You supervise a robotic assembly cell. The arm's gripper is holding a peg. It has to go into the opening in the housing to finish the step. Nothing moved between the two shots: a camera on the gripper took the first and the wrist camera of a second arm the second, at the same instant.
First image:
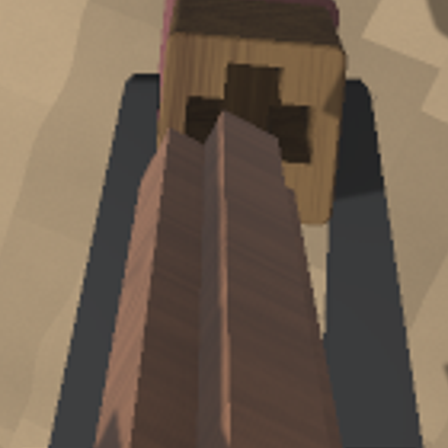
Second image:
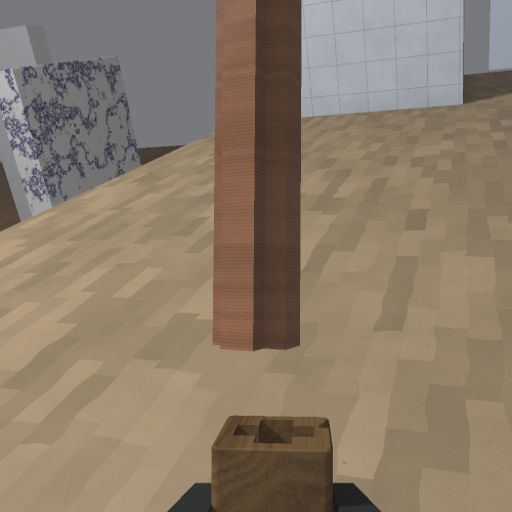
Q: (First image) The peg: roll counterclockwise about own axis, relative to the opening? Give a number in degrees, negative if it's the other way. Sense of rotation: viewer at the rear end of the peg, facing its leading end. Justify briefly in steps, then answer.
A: Across its leading end, its midline runs from (155, 154) to (280, 218)
Matched to the opening, that would run from (147, 180) to (287, 192)
So it's rolled about 22° clockwise
Answer: -22
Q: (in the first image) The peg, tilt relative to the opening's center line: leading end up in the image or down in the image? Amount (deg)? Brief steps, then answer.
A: Leading end at (217, 186)
50 mm back along its center line: (218, 321)
If it were straight, that would be at (215, 324)
The difference has a component of 3.3 px up in the image
At about 10.59 px/mm, that's 3.3 / 10.59 = 0.3 mm
Its rear end leans asin(0.3 / 50) = 0° that way
Answer: 0 degrees
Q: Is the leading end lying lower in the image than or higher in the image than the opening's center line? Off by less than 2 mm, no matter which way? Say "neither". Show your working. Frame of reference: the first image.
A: Leading end at (217, 186), opening at (249, 130)
Gap along the axis ≈ 19.2 mm
Pushed straight in, it lands at (218, 149)
Its miss has a component of 19.3 px down in the image
Scale that way ≈ 7.37 px/mm
Offset = 19.3 / 7.37 = 2.6 mm
Answer: lower
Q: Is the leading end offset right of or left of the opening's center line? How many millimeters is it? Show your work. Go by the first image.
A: Leading end at (217, 186), opening at (249, 130)
Gap along the axis ≈ 19.2 mm
Pushed straight in, it lands at (218, 149)
Its miss has a component of 31.4 px left
Scale that way ≈ 7.41 px/mm
Offset = 31.4 / 7.41 = 4.2 mm
Answer: left, 4.2 mm
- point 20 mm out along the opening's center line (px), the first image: (252, 166)
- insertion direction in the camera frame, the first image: [-0.03, -0.02, 1.00]
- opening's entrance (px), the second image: (275, 430)
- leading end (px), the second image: (256, 345)
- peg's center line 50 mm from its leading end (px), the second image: (257, 117)
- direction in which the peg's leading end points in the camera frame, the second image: [-0.01, 1.00, -0.03]
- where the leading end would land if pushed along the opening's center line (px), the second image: (255, 434)
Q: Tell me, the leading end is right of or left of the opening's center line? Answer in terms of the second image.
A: left
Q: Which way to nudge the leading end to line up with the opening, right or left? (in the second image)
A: right
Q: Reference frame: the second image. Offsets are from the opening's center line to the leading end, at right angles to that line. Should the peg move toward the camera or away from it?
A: away
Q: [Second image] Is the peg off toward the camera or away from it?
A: toward
